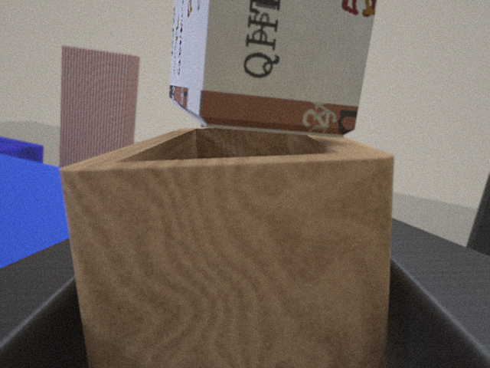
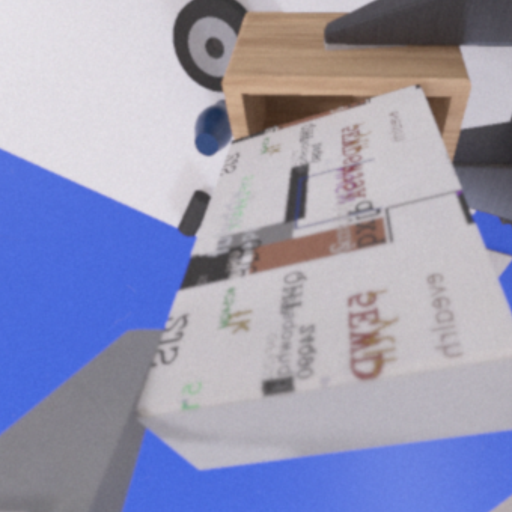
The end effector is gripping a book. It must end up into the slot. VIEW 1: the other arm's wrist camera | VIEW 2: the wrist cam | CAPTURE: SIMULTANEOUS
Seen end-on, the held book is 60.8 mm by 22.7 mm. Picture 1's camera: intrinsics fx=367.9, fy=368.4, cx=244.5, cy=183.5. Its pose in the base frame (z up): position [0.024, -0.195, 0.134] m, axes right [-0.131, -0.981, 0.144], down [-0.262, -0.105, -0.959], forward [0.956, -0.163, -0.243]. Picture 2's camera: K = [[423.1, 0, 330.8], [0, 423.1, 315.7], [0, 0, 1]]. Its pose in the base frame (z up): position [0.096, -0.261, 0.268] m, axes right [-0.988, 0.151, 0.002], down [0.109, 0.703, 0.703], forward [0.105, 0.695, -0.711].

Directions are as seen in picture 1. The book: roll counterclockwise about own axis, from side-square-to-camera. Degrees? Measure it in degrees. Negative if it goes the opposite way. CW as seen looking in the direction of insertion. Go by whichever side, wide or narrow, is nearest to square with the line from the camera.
13
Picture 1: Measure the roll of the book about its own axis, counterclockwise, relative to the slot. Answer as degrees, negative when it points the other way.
16
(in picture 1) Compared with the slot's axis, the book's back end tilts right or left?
Right
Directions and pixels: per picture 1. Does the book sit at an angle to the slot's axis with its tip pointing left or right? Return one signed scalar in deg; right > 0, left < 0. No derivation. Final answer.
-8
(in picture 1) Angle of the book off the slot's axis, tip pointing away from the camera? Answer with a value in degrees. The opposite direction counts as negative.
2
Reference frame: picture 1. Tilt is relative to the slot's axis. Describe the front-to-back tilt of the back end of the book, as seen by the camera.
Leaning toward the camera
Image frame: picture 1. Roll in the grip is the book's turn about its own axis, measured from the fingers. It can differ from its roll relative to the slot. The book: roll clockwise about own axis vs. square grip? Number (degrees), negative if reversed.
-16
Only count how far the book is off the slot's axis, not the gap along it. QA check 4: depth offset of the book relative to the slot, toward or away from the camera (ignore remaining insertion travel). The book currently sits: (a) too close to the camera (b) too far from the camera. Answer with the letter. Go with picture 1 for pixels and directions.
b
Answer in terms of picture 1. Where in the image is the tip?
(231, 114)
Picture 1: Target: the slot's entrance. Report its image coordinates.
(237, 135)
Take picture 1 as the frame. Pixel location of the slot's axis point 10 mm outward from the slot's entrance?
(234, 85)
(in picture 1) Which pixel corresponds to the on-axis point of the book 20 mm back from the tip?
(241, 14)
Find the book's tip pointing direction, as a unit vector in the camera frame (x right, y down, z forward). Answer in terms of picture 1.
[-0.10, 0.96, 0.24]
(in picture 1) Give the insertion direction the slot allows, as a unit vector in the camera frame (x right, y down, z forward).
[0.04, 0.98, 0.21]
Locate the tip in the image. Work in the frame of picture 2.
(331, 145)
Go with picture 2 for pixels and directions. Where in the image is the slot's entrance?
(344, 135)
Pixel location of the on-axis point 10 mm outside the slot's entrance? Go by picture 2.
(344, 153)
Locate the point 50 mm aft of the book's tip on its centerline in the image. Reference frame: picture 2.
(331, 236)
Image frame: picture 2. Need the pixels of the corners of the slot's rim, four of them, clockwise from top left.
(241, 93), (451, 96), (434, 171), (254, 168)
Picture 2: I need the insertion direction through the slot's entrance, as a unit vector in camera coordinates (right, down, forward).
[0.03, -0.82, 0.57]
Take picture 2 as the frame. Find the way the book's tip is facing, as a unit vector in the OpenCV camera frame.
[0.00, -0.73, 0.68]
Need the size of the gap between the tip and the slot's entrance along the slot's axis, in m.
0.004 m
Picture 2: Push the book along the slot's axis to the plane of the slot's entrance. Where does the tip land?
(331, 138)
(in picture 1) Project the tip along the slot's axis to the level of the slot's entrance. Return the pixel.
(232, 134)
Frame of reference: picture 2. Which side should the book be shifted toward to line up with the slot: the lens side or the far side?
the lens side
